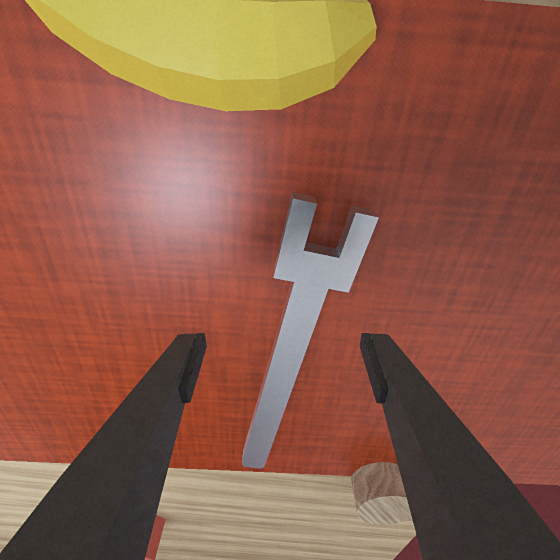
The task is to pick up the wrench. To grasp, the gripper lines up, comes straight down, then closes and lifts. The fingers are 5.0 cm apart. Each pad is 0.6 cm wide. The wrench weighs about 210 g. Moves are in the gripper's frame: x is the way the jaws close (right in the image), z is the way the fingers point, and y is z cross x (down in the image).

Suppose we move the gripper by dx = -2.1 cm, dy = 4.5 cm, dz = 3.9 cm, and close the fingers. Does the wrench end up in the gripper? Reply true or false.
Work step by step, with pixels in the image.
Open fingertips: [191, 354] and [290, 354]
Their height above the table: 0.5 cm
Way in: a finger hits the wrench at [295, 355].
Answer: false

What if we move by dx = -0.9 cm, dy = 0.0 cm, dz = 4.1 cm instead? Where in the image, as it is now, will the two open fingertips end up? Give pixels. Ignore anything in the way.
[204, 275] and [318, 274]
